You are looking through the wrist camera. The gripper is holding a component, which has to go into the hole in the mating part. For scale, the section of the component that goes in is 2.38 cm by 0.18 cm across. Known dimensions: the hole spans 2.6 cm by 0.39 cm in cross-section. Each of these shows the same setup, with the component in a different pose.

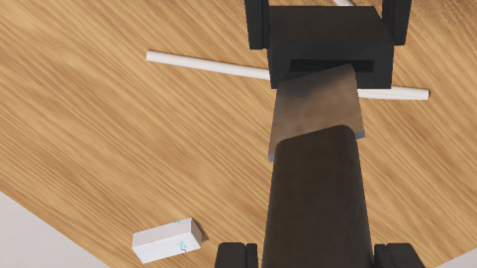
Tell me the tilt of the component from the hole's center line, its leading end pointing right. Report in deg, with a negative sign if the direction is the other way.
4
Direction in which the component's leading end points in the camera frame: [0.08, -0.29, 0.95]

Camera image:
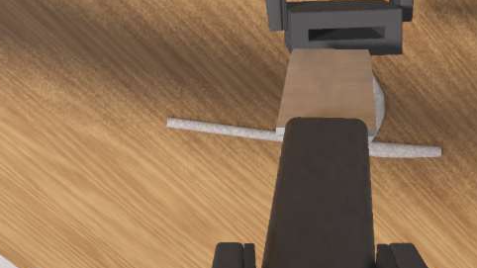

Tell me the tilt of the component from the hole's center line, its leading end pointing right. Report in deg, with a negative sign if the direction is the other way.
7
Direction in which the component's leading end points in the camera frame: [0.12, -0.34, 0.93]

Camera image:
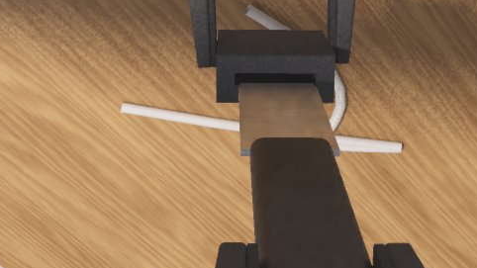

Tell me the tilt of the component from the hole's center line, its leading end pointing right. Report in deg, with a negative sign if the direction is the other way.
0
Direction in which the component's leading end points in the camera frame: [-0.01, -0.26, 0.96]

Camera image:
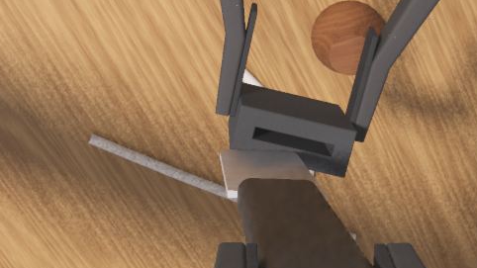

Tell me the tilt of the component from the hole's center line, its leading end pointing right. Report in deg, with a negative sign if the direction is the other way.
-3
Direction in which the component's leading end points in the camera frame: [-0.05, -0.10, 0.99]

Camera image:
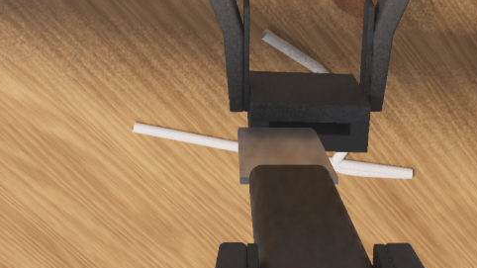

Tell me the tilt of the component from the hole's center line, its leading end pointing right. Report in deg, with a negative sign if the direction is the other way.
-2
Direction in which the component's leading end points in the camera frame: [-0.01, -0.15, 0.99]

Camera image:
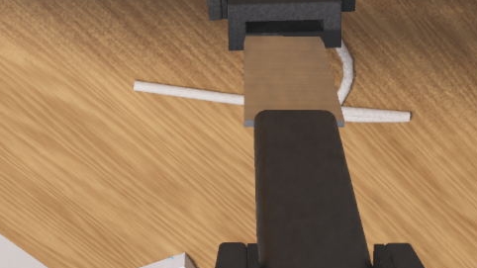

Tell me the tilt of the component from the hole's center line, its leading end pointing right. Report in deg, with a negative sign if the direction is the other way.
1
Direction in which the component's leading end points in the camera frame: [0.01, -0.37, 0.93]

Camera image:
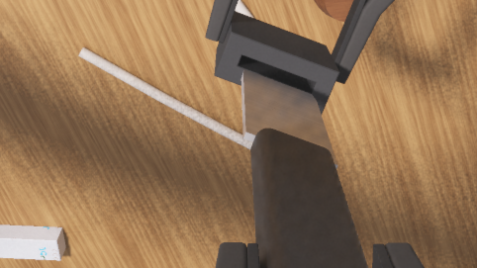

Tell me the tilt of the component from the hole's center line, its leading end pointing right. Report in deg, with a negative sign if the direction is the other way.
0
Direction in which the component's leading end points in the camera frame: [0.00, -0.27, 0.96]

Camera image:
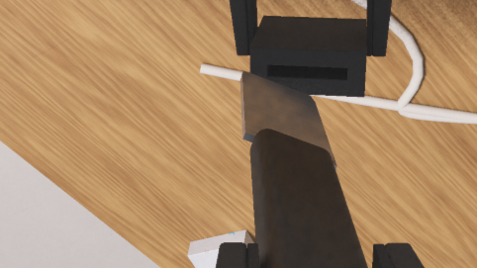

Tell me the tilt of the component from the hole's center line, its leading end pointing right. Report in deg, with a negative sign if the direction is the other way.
-7
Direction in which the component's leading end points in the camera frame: [-0.01, -0.26, 0.96]
